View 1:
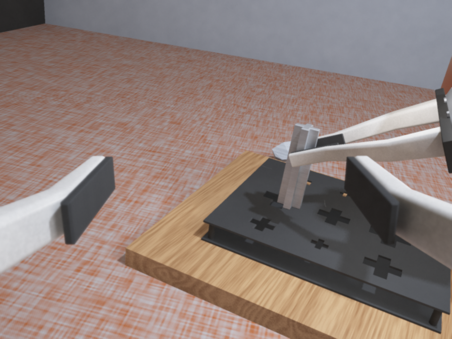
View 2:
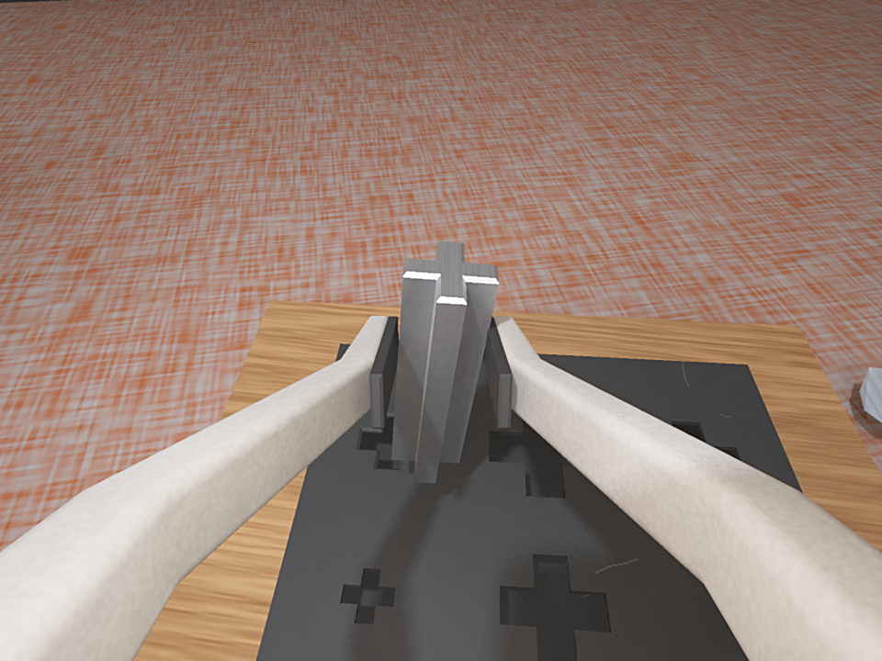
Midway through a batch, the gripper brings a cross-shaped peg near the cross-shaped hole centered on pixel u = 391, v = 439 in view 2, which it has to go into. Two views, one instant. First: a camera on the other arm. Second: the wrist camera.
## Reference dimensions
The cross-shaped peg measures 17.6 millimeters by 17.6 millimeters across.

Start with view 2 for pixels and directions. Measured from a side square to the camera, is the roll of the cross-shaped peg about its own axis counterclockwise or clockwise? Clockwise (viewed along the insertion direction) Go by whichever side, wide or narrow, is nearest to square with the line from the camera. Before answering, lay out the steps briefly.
Across its tip, its midline runs from (394, 452) to (456, 455)
Square to the camera, that would run from (394, 449) to (455, 458)
So it's rolled about 6° counterclockwise
Answer: counterclockwise

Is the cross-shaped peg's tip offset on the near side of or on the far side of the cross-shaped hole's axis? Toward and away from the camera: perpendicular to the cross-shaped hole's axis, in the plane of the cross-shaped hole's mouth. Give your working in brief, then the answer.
View 2: tip at (425, 454), cross-shaped hole at (391, 439)
View 1: tip at (288, 205), cross-shaped hole at (262, 223)
Let g be the gap along the axis, d the offset away from view 2's camera, and s the offset to the right in view 2
s ≈ 9.2 mm
In view 2 it looks -4.6 mm out along the axis: 0.56 g + 0.82 d - 0.04 s = -4.6
In view 1 it looks 17.5 mm out along the axis: 0.84 g + 0.06 d + 0.53 s = 17.5
Solving: g = 16.2 mm, d = -16.2 mm
Answer: near side

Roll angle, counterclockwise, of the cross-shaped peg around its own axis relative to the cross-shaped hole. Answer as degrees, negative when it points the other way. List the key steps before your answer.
Across its tip, its midline runs from (394, 452) to (456, 455)
Matched to the cross-shaped hole, that would run from (394, 450) to (456, 457)
So it's rolled about 4° counterclockwise
Answer: 4

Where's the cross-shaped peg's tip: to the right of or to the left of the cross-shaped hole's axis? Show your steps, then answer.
Tip at (425, 454), cross-shaped hole at (391, 439)
Gap along the axis ≈ 16.1 mm
Pushed straight in, it lands at (426, 485)
Its miss has a component of 31.6 px right
Scale that way ≈ 3.42 px/mm
Offset = 31.6 / 3.42 = 9.2 mm
Answer: right

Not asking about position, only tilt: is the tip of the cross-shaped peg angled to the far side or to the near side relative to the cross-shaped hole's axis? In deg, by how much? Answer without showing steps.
1° to the far side

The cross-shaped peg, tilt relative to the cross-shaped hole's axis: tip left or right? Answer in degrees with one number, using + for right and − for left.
-5

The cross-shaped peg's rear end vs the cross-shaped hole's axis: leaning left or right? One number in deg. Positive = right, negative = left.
5
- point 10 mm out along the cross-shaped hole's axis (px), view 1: (264, 212)
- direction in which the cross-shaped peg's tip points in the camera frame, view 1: [-0.16, 0.92, 0.36]
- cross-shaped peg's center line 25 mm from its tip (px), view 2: (433, 395)
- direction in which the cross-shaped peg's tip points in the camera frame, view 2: [-0.10, 0.70, 0.71]
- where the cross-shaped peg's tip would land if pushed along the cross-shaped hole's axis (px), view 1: (285, 222)
